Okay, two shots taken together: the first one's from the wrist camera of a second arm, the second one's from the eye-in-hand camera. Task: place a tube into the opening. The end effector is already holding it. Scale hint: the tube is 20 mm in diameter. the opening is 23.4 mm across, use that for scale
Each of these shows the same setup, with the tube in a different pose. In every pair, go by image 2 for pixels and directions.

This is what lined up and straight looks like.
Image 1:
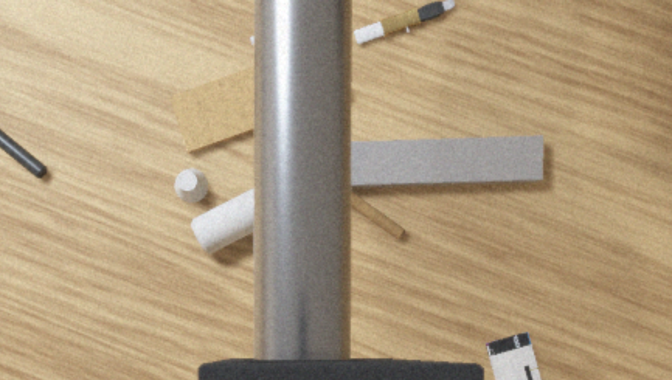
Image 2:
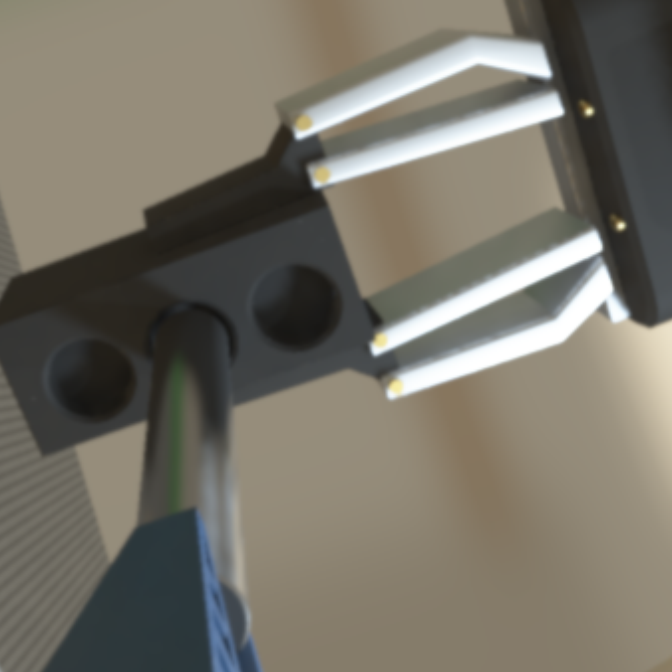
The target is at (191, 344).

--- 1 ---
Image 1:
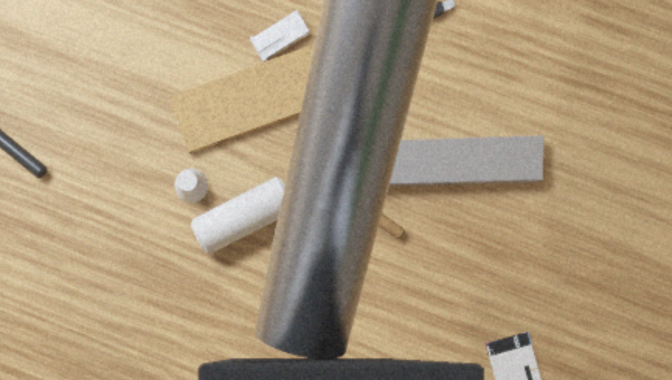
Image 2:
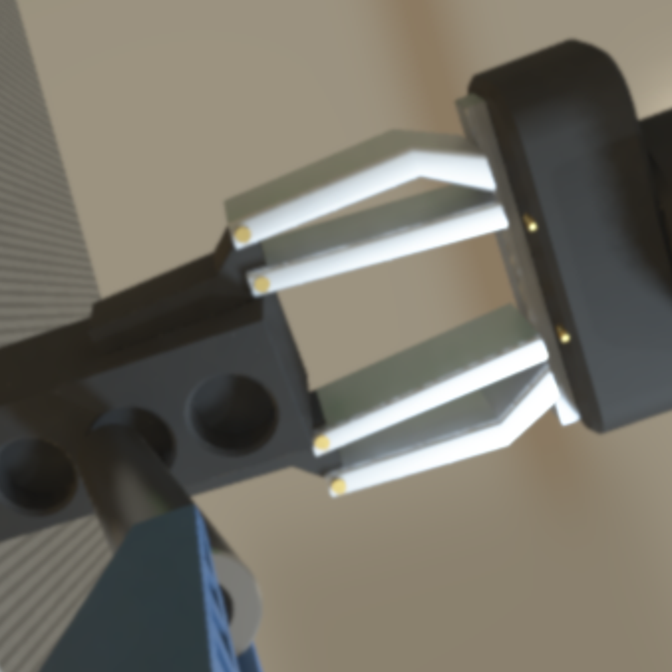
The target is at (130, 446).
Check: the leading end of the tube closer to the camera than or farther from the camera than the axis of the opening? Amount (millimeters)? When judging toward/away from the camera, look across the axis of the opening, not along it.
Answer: farther, 2.9 mm

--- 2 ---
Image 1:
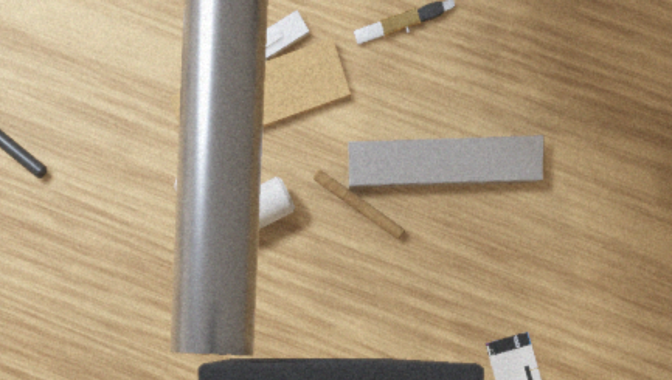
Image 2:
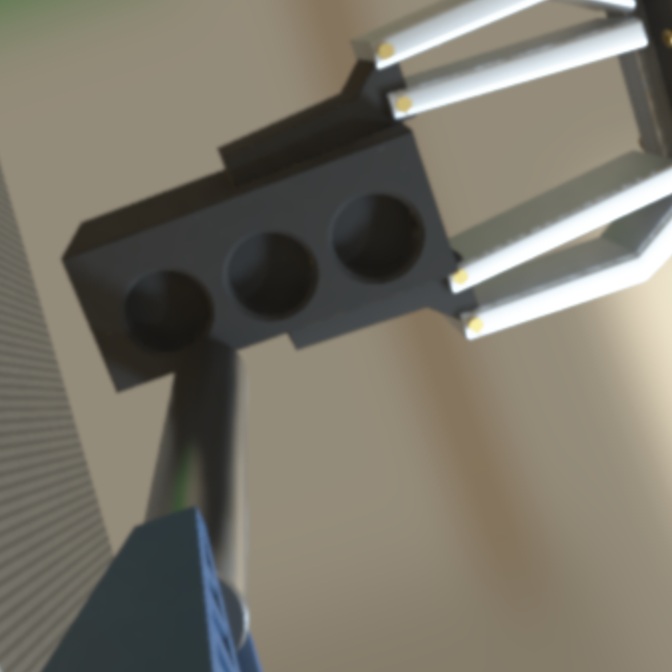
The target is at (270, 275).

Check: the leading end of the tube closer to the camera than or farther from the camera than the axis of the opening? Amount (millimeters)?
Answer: farther, 26.5 mm
